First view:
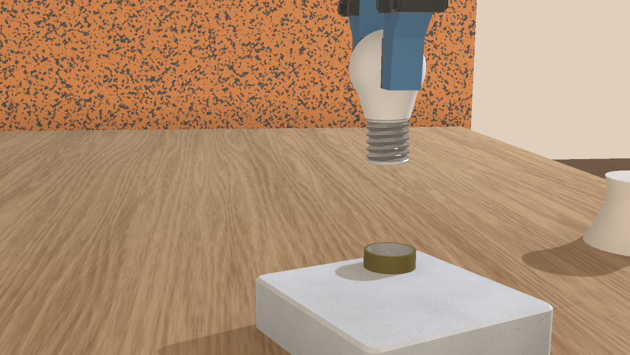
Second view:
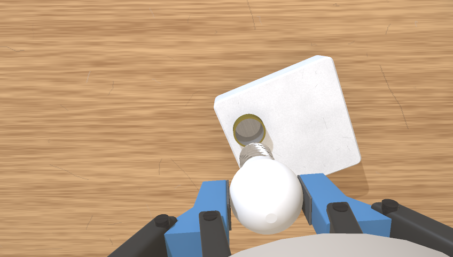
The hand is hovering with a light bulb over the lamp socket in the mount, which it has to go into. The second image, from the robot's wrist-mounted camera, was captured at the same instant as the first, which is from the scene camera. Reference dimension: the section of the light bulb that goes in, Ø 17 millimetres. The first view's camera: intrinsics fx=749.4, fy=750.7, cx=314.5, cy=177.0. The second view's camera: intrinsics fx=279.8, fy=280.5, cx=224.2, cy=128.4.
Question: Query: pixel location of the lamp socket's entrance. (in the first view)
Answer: (389, 249)
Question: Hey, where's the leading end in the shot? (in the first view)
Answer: (387, 161)
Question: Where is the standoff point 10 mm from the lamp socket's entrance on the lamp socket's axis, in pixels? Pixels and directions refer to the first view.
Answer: (390, 224)
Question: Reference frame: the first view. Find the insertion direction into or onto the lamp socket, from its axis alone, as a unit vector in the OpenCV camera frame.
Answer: [-0.01, 0.98, 0.19]
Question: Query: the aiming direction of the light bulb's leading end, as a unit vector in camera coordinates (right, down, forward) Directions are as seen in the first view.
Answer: [0.02, 0.98, 0.19]
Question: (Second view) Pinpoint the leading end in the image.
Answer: (255, 157)
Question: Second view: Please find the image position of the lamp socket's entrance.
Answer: (249, 132)
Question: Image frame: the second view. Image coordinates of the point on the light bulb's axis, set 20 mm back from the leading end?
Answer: (260, 176)
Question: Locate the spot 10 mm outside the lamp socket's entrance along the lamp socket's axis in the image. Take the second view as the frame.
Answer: (251, 137)
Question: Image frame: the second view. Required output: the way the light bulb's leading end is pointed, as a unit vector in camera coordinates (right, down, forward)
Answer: [-0.01, -0.33, 0.94]
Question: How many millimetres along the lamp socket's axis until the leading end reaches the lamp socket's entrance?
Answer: 35 mm
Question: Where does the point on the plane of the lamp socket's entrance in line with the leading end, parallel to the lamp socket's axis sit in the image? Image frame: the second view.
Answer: (249, 135)
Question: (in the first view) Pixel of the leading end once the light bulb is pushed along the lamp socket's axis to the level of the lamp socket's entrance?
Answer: (385, 249)
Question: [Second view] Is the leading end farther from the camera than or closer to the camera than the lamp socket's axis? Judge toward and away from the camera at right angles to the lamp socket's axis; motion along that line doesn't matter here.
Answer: farther
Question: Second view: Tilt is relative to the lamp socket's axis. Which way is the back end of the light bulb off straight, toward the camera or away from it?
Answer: Away from the camera, by 1.8°.
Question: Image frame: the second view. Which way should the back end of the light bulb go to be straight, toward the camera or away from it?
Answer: Toward the camera, by 1.8°.
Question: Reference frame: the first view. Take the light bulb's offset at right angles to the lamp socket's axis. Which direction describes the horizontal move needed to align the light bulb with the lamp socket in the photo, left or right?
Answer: Right
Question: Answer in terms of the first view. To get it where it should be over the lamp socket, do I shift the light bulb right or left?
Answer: right
